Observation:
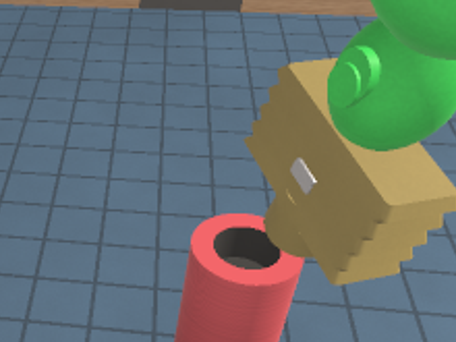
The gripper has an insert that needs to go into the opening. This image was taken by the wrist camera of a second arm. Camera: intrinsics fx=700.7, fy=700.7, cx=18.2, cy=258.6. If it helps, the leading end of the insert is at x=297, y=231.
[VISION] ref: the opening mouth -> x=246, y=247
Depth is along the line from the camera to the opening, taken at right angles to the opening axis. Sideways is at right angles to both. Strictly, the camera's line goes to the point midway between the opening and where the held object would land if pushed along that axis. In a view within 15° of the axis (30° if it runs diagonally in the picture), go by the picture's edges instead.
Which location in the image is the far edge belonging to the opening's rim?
x=252, y=227
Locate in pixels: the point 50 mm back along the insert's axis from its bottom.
x=409, y=62
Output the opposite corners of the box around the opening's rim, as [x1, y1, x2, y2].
[213, 226, 280, 269]
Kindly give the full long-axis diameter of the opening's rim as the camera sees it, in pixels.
69 px
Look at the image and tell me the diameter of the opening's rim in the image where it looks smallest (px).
42 px
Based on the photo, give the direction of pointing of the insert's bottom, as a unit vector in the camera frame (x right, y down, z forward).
[-0.09, 0.58, 0.81]
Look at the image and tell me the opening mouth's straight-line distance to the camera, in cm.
19.0 cm
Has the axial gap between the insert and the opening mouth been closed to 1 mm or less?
No
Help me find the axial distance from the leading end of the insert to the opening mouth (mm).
11.3 mm
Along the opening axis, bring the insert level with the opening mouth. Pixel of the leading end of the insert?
x=286, y=265
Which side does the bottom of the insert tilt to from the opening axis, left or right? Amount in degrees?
Left, 11 degrees
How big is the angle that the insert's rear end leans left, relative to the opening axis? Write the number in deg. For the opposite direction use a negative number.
-11
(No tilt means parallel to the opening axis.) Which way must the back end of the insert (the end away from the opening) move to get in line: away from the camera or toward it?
Away from the camera
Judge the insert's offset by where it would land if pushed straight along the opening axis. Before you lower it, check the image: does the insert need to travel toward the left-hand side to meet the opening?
Yes
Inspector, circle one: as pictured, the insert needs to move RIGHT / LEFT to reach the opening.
Left
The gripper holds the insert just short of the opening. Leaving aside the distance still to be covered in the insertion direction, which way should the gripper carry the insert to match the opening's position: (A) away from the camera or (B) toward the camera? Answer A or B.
A
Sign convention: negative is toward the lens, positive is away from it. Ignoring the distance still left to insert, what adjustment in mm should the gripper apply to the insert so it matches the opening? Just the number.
3.5
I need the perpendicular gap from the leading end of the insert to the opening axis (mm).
11.0 mm
